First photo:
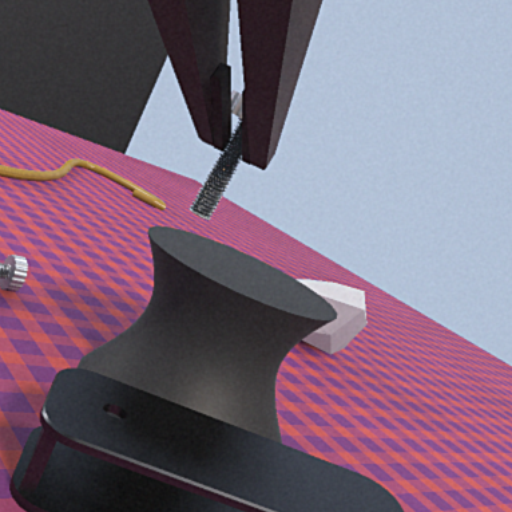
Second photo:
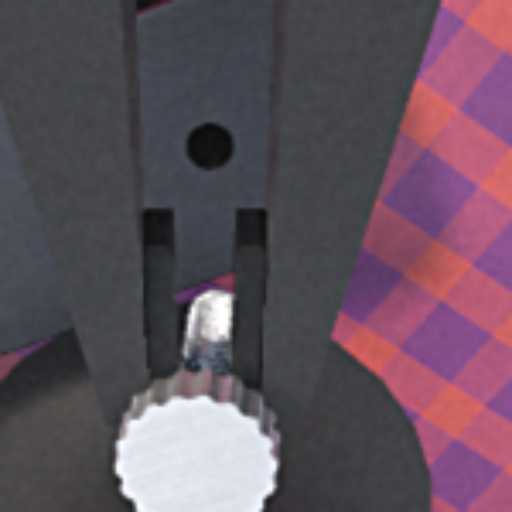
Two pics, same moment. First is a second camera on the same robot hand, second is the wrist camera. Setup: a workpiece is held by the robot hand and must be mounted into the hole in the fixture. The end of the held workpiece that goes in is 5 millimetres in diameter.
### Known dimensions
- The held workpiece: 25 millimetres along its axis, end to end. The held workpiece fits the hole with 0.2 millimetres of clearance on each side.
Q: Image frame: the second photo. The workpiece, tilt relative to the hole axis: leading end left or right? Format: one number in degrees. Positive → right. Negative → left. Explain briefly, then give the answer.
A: Leading end at [218, 315]
20 mm back along its center line: [201, 431]
If it were straight, that would be at [222, 432]
The difference has a component of 21.7 px left
At about 13.1 px/mm, that's 21.7 / 13.1 = 1.7 mm
Its back end leans asin(1.7 / 20) = 5° that way, so its leading end points right
Answer: +5
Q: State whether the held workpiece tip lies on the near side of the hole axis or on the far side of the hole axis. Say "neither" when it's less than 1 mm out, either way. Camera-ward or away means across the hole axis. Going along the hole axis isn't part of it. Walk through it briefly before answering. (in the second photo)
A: The second photo: leading end at [218, 315], hole at [209, 146]
The first photo: leading end at [199, 214], hole at [115, 411]
Let g be the gap along the axis, d the offset away from the second photo's camera, and s the offset to the right in the second photo
s ≈ 0.3 mm
In the second photo it looks 14.3 mm out along the axis: 0.35 g + 0.93 d = 14.3
In the first photo it looks 40.1 mm out along the axis: 0.91 g + 0.41 d + 0.09 s = 40.1
Solving: g = 44.7 mm, d = -1.4 mm
Answer: Near side
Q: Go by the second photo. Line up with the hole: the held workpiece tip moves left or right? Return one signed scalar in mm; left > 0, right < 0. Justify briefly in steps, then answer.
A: Leading end at [218, 315], hole at [209, 146]
Gap along the axis ≈ 45.0 mm
Pushed straight in, it lands at [211, 131]
Its miss has a component of 2.5 px right
Scale that way ≈ 9.17 px/mm
Offset = 2.5 / 9.17 = 0.3 mm
Answer: +0.3
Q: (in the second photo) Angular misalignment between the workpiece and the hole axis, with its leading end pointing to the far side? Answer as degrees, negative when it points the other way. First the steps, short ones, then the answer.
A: If it were straight, the workpiece would be seen about 26° from end-on
It's seen about 26° from end-on
Its back end leans 26 - 26 = 0°
Answer: 0
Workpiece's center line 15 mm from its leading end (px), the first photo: [234, 149]
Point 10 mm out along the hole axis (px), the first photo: [134, 368]
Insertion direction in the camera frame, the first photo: [-0.41, 0.91, 0.06]
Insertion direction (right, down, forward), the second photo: [-0.01, -0.53, 0.85]
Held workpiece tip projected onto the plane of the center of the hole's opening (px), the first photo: [110, 413]
